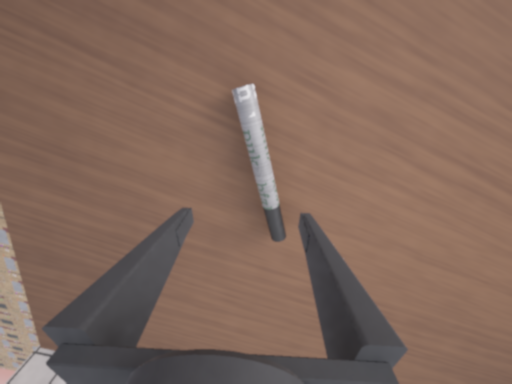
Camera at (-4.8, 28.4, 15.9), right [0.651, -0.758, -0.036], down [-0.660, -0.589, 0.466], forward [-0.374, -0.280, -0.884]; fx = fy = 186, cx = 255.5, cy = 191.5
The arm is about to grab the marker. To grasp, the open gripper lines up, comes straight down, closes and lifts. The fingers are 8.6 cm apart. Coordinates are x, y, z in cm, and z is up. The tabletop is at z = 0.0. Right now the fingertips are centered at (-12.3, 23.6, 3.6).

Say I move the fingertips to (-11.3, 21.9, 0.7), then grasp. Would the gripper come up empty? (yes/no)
no
